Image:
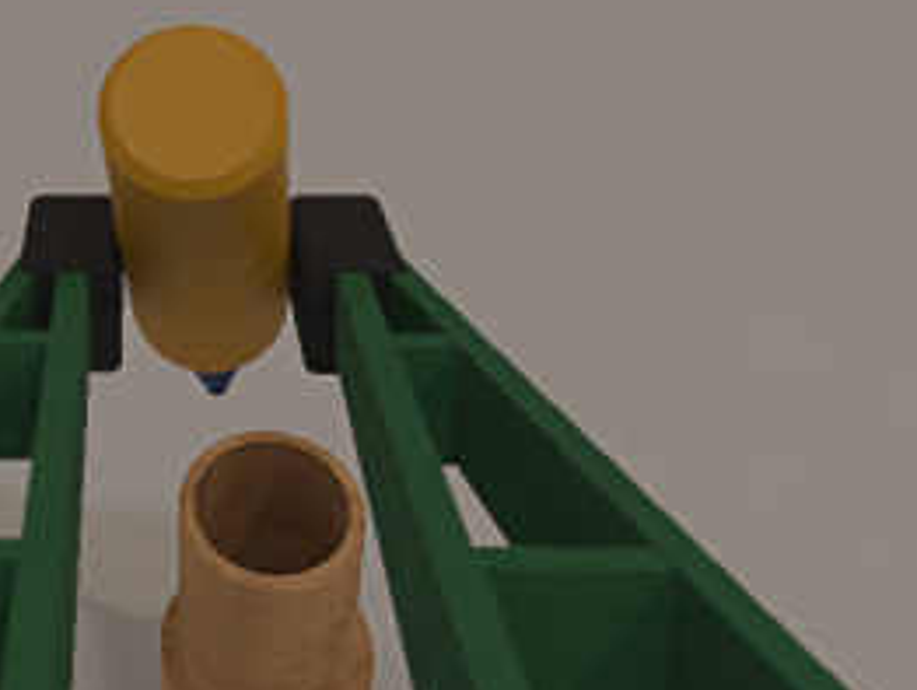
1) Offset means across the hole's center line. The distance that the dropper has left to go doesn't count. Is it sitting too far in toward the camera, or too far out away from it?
Too far in toward the camera

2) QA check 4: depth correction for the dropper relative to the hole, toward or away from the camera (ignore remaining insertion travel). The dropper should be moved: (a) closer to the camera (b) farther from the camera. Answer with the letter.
b

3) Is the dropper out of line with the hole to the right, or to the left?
left

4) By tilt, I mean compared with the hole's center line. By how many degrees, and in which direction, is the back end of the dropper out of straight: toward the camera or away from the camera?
20.9°, toward the camera
